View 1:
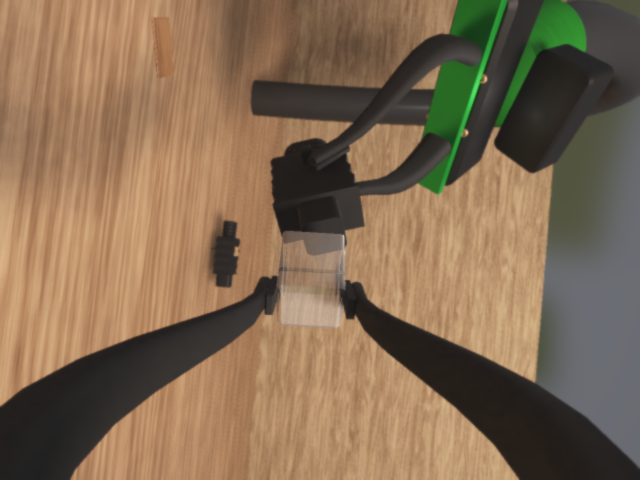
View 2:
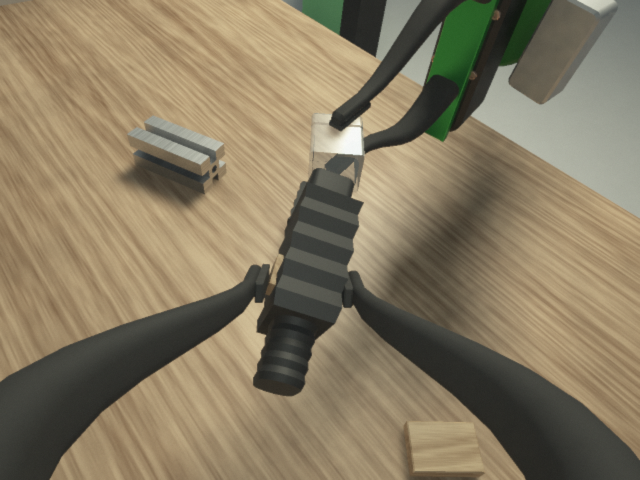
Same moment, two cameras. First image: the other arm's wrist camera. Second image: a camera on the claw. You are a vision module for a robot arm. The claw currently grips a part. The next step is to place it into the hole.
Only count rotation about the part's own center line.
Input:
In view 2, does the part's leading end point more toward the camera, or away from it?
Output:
away
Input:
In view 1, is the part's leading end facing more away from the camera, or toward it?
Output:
toward
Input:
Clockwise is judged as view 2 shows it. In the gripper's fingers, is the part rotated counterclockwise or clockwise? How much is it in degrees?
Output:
13 degrees clockwise
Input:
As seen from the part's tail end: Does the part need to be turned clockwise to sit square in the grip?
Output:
no
